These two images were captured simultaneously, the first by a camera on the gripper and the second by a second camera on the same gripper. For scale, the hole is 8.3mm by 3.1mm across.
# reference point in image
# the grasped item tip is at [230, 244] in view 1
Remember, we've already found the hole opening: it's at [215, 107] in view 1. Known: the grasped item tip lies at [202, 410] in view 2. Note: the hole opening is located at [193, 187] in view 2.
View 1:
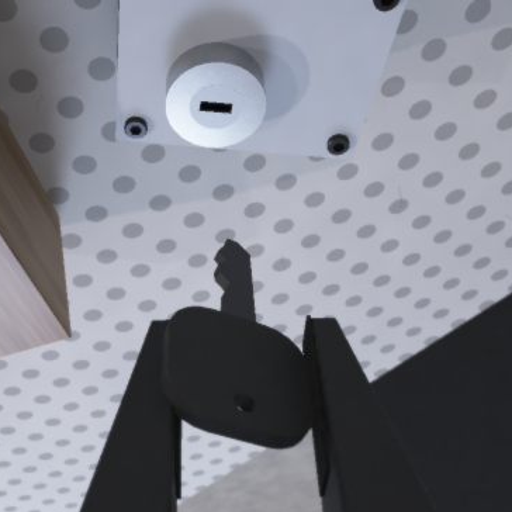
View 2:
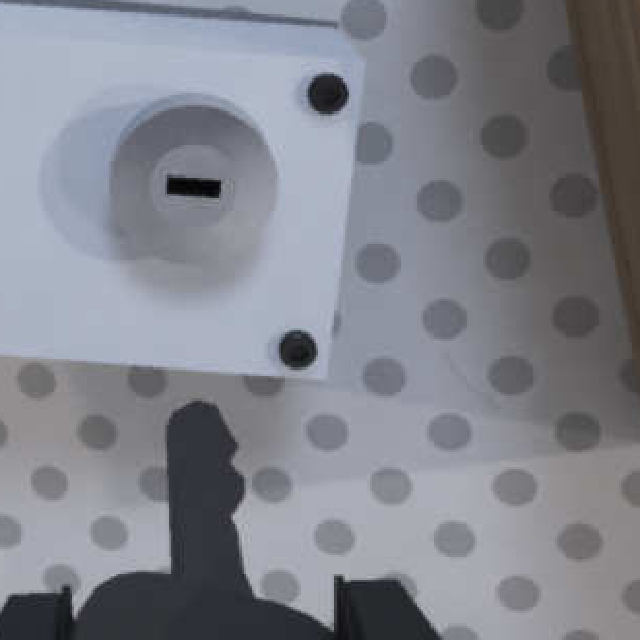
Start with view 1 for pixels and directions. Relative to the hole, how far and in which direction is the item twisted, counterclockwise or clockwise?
It's twisted 16° clockwise.

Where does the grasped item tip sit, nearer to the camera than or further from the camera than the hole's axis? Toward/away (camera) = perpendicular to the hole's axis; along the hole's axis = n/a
Nearer

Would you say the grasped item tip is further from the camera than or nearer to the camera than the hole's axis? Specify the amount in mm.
Nearer, 7.5 mm

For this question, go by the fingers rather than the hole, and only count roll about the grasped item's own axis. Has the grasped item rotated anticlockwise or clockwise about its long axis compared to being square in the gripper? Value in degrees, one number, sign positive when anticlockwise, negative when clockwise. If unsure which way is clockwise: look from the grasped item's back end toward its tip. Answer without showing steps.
-23

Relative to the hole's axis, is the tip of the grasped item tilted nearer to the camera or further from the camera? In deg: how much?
Further, 12 deg

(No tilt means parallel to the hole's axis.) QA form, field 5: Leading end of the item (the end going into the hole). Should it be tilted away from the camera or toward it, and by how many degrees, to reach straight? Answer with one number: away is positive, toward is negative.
-12°
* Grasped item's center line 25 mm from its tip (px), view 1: [234, 323]
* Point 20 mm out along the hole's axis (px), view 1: [218, 159]
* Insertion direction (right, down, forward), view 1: [-0.03, -0.82, 0.57]
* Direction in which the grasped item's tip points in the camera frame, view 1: [-0.02, -0.68, 0.73]
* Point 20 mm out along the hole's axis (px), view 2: [198, 231]
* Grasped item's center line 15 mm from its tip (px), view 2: [211, 515]
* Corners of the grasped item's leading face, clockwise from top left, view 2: [196, 399], [216, 404], [208, 421], [188, 415]
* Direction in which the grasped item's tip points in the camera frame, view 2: [0.01, -0.44, 0.90]
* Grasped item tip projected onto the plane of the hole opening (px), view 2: [188, 233]
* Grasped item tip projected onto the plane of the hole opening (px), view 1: [220, 81]

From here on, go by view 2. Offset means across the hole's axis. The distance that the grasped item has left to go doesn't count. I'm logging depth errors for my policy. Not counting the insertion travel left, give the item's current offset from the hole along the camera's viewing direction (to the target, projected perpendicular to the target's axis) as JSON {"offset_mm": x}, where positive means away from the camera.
{"offset_mm": 7.5}
